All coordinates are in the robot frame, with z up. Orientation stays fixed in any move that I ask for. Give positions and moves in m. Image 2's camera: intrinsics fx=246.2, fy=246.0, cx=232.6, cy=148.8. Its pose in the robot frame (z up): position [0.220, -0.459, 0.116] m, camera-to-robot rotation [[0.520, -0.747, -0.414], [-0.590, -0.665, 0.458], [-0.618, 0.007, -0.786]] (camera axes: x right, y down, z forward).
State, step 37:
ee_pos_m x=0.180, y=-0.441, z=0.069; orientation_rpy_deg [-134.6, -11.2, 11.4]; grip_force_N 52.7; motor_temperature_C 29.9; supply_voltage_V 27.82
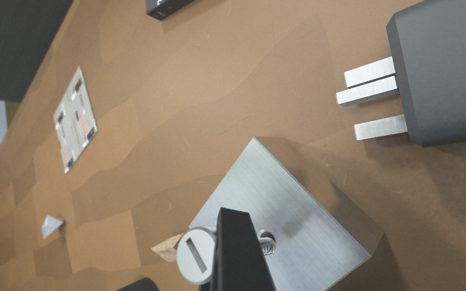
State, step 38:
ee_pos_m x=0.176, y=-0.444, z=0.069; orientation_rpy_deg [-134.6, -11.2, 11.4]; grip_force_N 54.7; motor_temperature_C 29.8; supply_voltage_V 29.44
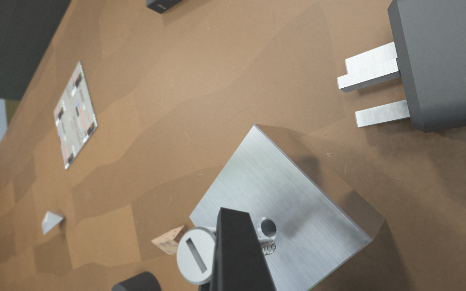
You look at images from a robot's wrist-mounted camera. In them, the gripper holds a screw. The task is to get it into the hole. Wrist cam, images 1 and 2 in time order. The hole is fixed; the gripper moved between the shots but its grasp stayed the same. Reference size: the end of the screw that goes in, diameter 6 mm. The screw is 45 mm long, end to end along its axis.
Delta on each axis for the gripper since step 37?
x=-0.004, y=-0.003, z=0.000

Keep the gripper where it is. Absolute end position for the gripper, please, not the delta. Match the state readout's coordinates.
x=0.176, y=-0.444, z=0.069

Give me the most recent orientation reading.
[-134.6, -11.2, 11.4]
